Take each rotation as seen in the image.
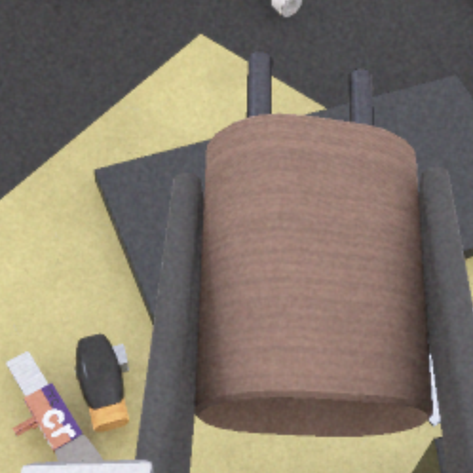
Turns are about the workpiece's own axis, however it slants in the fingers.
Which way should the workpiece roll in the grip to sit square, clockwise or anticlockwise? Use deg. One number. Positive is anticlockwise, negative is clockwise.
17
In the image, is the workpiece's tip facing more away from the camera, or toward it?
away
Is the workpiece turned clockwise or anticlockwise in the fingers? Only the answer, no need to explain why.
clockwise
